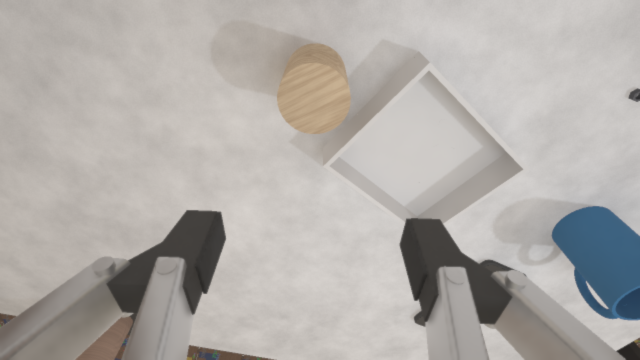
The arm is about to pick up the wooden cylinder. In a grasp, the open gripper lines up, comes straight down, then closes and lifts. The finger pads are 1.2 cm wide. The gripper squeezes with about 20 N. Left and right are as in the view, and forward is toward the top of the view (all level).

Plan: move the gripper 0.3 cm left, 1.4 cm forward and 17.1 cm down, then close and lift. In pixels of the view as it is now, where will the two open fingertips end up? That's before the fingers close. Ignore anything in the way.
[276, 50] and [353, 53]

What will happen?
It slips out as the fingers close.
